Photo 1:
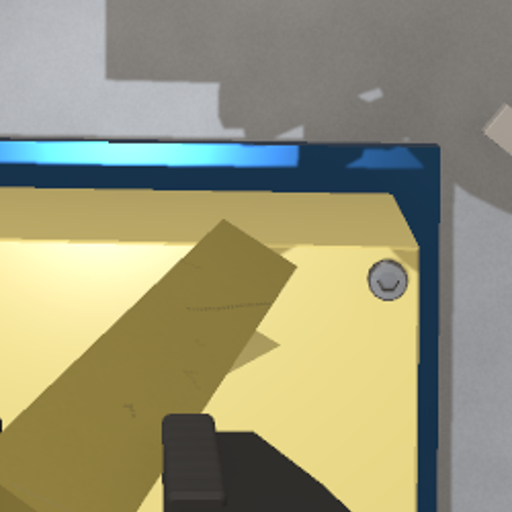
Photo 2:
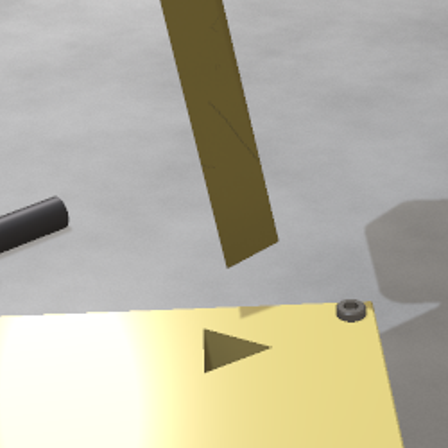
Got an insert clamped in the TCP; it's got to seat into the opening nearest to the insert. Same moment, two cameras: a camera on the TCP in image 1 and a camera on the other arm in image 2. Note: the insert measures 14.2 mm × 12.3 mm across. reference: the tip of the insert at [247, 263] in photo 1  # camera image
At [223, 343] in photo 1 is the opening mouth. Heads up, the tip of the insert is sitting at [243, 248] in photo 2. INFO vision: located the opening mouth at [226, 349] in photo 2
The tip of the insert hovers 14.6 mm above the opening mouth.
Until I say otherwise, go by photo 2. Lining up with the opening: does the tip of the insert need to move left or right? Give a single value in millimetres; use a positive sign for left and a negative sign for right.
4.5
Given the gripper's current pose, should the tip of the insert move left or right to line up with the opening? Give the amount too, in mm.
4.5 mm left
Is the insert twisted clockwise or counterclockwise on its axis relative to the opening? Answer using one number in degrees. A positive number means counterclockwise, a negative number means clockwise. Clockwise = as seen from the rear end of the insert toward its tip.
0
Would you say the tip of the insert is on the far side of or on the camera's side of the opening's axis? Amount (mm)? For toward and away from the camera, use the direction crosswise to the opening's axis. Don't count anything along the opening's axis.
17.8 mm to the far side
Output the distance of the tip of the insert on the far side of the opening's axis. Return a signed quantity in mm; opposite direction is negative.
17.8
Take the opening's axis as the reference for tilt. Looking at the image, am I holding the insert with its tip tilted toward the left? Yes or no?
No
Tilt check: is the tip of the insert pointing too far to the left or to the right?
right
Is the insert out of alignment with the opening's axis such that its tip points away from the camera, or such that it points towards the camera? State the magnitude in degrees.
2° away
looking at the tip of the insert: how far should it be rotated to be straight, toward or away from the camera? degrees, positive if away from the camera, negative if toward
-2°
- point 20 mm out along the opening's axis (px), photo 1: [216, 381]
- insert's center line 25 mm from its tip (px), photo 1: [210, 308]
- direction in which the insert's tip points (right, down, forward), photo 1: [0.26, -0.06, 0.96]
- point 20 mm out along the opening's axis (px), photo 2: [223, 268]
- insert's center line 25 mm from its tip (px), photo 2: [220, 152]
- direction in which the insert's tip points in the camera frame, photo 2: [0.21, 0.92, 0.34]
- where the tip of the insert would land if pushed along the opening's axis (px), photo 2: [245, 305]
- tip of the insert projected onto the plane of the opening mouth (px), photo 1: [250, 243]
